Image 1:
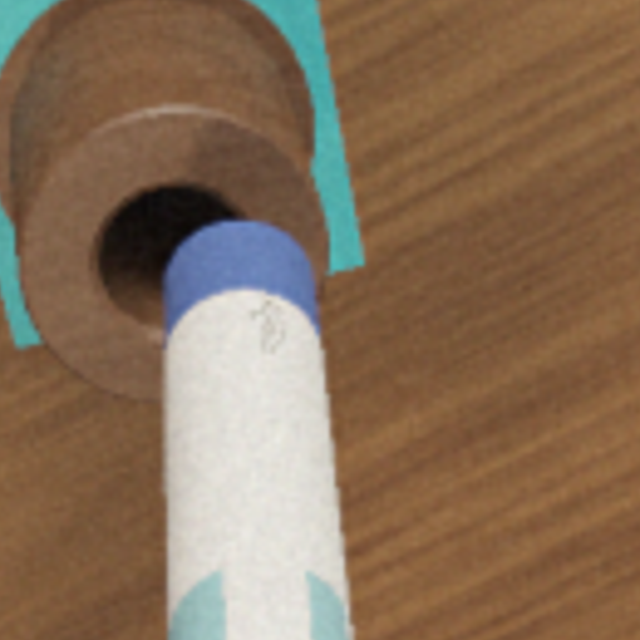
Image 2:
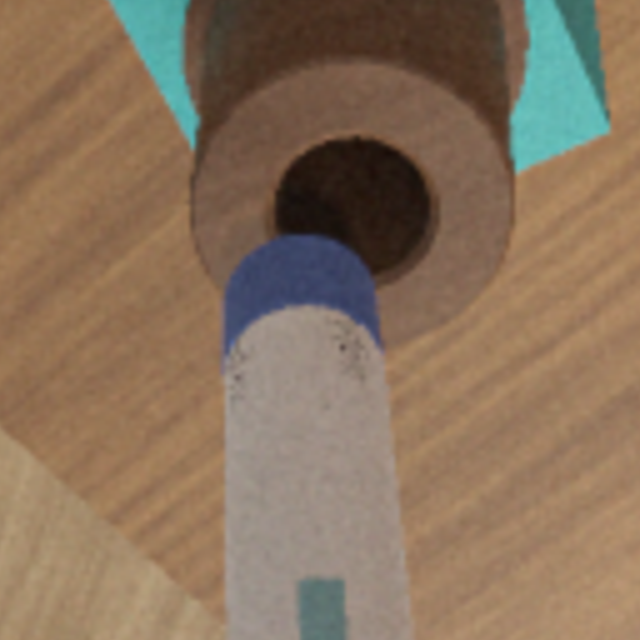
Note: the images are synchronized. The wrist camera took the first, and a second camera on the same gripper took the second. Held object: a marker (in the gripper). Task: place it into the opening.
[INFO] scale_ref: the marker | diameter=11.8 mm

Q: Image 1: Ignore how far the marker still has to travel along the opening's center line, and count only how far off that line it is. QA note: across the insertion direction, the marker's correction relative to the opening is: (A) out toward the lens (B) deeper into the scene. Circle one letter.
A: B
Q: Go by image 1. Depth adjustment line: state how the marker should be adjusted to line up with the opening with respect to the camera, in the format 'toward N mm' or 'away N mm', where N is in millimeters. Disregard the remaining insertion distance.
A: away 0.7 mm
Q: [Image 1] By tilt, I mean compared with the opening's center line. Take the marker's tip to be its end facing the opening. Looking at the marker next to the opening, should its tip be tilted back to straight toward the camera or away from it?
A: Its tip should be tilted back away from the camera.
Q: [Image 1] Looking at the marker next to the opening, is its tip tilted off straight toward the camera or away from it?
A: Its tip is tilted off toward the camera.
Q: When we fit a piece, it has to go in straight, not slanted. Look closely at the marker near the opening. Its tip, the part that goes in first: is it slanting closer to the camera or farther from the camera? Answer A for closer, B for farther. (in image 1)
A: A
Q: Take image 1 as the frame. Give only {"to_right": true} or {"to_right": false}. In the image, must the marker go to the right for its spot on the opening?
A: {"to_right": false}
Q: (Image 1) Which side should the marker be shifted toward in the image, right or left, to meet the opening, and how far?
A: Left, 4.6 mm
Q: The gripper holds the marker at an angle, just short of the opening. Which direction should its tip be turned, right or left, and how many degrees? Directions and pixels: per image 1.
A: Left, 4 degrees
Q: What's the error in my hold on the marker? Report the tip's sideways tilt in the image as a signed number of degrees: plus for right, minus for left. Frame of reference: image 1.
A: 4°
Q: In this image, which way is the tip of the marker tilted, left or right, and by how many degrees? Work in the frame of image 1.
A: Right, 4 degrees
